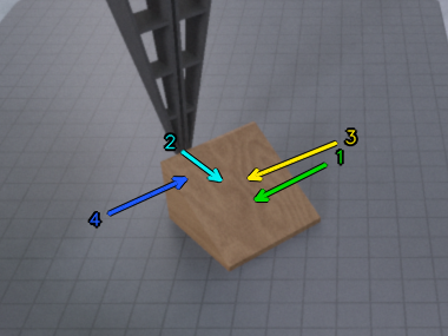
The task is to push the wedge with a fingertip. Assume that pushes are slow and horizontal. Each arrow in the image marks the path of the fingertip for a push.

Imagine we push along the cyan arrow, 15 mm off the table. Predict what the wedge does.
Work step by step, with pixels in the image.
The push goes from (183, 152) to (220, 179).
In the image, it goes mostly right.
The center of mass is at (234, 194). Projected to the push's height, it's at (233, 190).
The push's line passes through the center of mass.
Pushing right, through the center of mass, slides it with almost no turn.
Answer: It slides along with almost no turn.
